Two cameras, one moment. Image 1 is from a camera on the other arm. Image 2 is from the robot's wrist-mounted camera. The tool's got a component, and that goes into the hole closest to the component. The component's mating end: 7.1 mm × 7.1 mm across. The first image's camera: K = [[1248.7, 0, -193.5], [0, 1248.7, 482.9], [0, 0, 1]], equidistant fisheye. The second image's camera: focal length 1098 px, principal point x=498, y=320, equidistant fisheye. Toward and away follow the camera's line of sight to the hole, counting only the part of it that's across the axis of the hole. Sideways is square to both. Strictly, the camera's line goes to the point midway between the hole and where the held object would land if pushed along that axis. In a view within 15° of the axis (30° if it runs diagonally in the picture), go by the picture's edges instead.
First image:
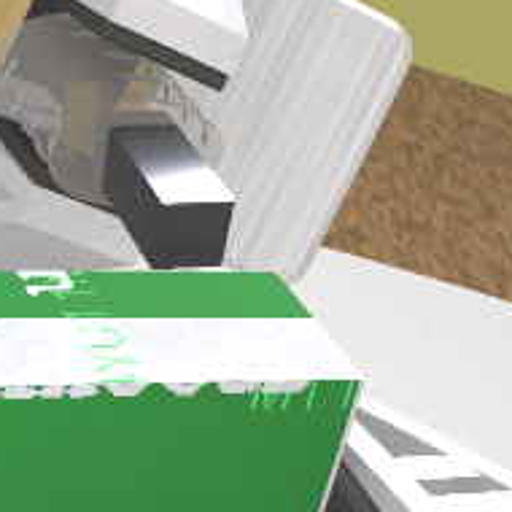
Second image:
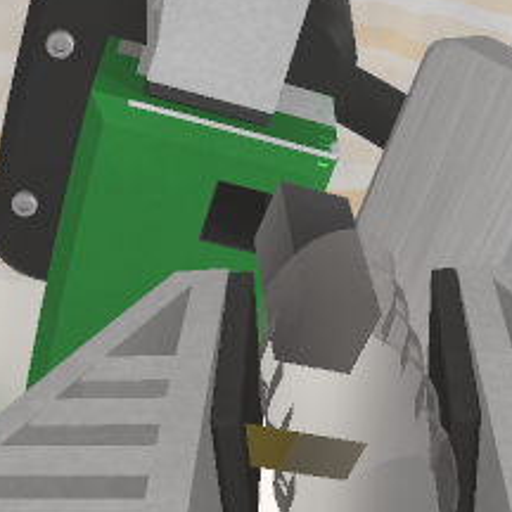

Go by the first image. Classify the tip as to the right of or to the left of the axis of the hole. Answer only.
Right

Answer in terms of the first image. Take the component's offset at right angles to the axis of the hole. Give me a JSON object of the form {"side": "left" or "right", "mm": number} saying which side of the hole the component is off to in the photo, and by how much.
{"side": "right", "mm": 10.0}

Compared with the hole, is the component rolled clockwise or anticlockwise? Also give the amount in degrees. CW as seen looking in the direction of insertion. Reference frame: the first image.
Clockwise, 4°

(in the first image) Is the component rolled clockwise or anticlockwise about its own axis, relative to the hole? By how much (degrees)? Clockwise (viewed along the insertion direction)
Clockwise, 4°

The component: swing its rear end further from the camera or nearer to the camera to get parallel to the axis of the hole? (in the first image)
Further

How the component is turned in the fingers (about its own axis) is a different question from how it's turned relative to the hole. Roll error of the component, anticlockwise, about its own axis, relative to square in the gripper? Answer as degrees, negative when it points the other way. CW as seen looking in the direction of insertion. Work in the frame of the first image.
-24
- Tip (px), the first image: x=194, y=236
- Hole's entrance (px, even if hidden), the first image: x=131, y=351
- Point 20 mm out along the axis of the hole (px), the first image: x=60, y=239
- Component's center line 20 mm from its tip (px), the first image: x=120, y=131
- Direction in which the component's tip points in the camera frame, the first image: [0.13, 0.68, -0.72]
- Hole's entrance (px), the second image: x=242, y=219
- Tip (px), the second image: x=300, y=216
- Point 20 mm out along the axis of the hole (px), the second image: x=240, y=327
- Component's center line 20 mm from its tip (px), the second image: x=331, y=355
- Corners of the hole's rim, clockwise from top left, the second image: x=219, y=181, x=286, y=199, x=265, y=255, x=200, y=239
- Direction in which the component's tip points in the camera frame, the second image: [-0.26, -0.65, 0.72]
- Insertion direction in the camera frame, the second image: [-0.18, -0.60, 0.78]
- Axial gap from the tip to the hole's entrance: 14.8 mm
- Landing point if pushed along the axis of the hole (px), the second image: x=297, y=144
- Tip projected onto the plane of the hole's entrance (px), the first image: x=260, y=319

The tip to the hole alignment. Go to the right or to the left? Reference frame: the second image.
Left

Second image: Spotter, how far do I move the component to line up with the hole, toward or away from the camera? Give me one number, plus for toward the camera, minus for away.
-9.4 mm

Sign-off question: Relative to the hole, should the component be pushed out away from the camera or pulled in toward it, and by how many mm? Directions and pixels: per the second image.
Out away from the camera, 9.4 mm
